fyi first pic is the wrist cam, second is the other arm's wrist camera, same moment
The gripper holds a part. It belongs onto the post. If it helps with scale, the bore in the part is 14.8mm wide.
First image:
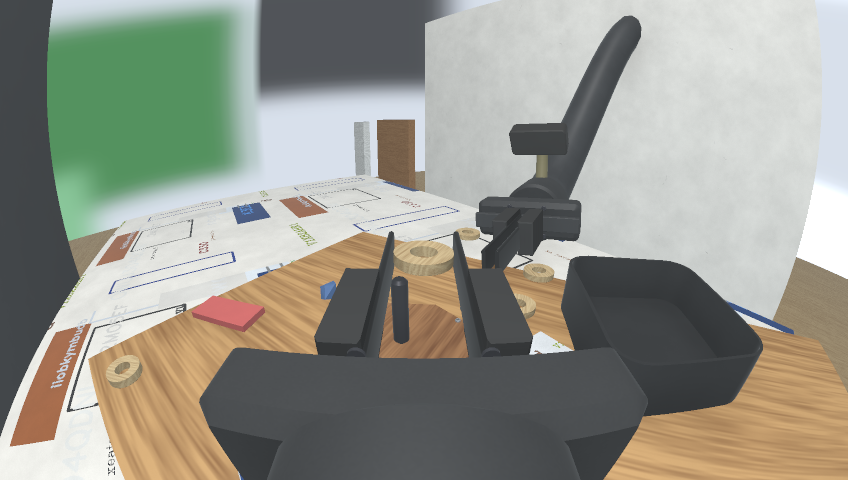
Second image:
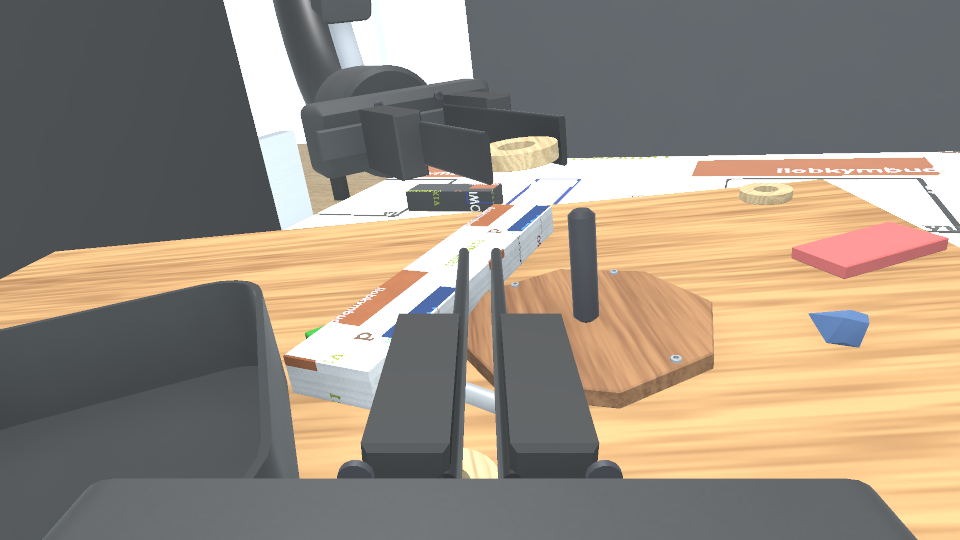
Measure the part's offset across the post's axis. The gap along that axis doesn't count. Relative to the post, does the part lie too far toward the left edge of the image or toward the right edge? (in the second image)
It lies too far toward the left edge.

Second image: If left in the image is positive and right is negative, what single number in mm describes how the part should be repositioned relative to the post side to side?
-23.1 mm

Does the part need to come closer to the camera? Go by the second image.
Yes.

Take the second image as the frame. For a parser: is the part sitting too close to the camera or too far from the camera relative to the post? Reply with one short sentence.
It is too far from the camera.

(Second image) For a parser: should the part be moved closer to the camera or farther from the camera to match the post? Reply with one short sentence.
It should be moved closer to the camera.

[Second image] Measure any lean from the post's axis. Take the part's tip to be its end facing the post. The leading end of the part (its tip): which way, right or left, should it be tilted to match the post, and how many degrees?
Left, 2°

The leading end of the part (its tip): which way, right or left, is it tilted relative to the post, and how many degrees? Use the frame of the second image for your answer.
Right, 2°

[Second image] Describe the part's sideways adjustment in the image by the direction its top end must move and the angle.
Right, 2°
